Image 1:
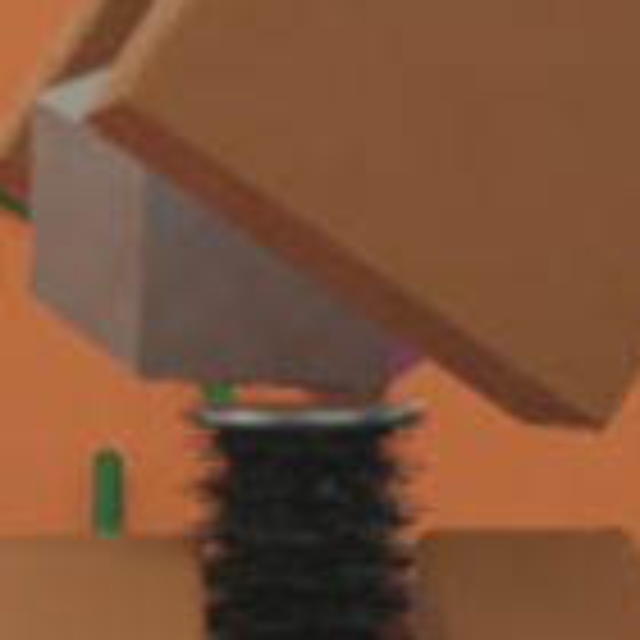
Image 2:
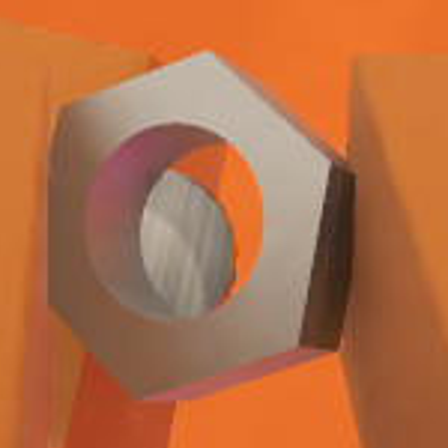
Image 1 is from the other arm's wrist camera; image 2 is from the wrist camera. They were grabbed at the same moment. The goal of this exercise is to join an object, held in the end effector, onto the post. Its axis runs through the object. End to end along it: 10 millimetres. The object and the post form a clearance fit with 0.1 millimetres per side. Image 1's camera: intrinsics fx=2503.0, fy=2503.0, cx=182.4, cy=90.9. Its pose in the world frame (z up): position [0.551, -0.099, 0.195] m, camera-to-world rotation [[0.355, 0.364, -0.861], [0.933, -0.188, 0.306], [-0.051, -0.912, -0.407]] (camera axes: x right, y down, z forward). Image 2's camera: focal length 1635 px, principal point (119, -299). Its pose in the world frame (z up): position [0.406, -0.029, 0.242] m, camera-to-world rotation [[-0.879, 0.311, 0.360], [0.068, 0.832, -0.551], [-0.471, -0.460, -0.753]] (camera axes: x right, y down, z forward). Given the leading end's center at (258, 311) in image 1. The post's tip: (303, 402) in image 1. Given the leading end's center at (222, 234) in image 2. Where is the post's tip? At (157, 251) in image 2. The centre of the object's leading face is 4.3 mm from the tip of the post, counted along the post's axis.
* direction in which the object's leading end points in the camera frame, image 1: [-0.05, 0.96, 0.28]
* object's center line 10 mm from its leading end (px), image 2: (173, 220)
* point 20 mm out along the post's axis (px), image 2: (165, 233)
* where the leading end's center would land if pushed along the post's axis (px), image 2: (218, 238)
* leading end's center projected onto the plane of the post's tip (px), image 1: (259, 400)

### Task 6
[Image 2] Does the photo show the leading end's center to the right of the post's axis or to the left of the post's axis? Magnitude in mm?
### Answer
right, 4 mm

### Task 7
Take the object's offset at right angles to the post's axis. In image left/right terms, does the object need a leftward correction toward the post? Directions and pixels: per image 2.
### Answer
Yes

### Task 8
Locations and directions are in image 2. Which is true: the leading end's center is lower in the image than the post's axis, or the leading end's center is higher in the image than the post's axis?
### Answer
higher

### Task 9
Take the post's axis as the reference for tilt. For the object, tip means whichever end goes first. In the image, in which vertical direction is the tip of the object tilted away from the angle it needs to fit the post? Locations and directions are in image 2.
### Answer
Down

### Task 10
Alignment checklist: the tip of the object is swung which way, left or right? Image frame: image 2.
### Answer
right

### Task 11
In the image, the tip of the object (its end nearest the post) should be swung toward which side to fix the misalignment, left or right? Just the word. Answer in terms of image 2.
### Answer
left
